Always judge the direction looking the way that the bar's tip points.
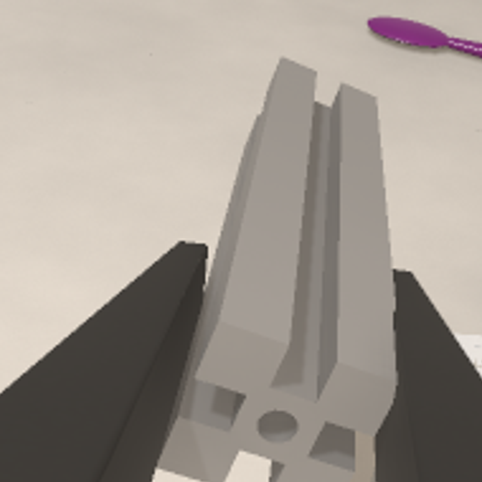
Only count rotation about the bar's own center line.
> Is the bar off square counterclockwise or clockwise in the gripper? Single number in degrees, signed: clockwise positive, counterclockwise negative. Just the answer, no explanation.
15
